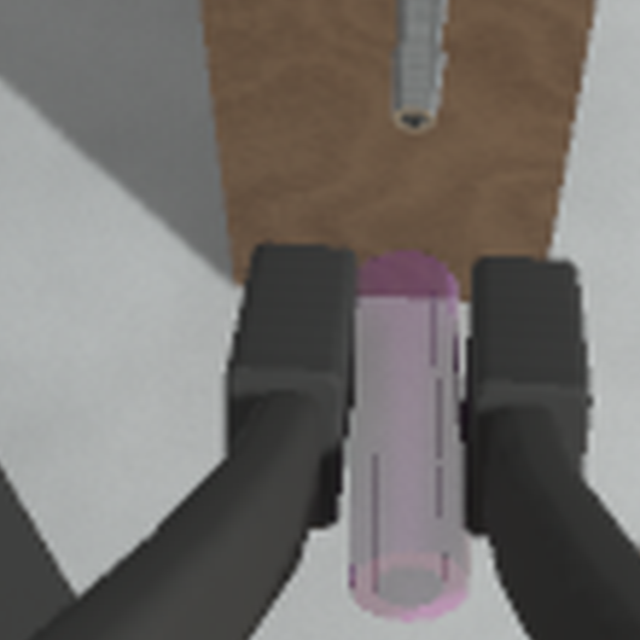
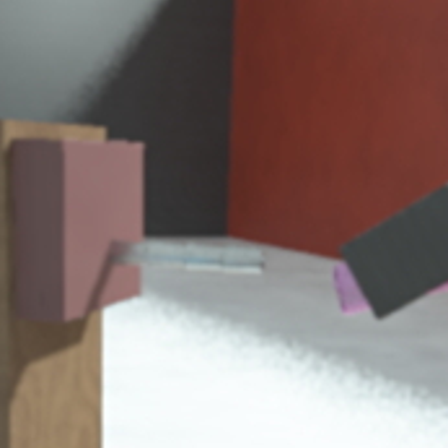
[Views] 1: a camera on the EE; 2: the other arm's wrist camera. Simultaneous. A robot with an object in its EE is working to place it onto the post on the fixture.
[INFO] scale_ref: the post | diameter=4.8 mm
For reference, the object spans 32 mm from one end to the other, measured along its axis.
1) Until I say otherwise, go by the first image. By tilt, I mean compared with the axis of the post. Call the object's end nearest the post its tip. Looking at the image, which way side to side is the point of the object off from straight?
Left

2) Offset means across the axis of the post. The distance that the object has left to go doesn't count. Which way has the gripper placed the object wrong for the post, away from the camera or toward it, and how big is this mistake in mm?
Away from the camera, 4 mm.

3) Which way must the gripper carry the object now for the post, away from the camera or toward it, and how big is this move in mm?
Toward the camera, 4 mm.

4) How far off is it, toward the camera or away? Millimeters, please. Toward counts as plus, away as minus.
-4 mm

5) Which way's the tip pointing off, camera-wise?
Away from the camera.
